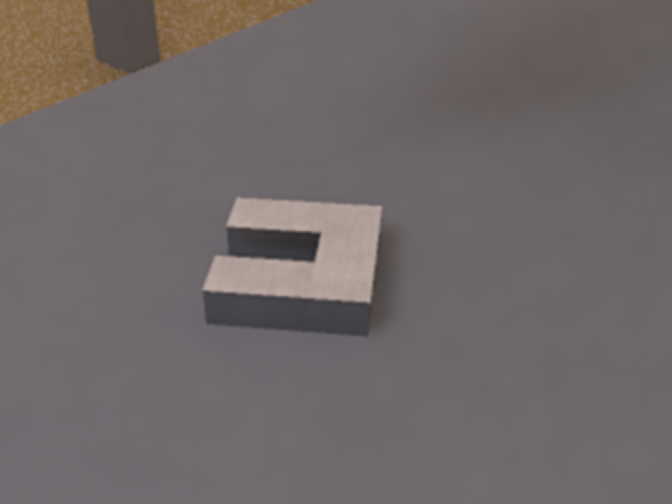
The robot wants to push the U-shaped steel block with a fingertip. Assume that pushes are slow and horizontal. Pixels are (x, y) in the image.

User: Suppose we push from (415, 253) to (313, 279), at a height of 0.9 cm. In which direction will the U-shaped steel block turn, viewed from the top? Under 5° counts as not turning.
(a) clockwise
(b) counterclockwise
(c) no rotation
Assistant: a
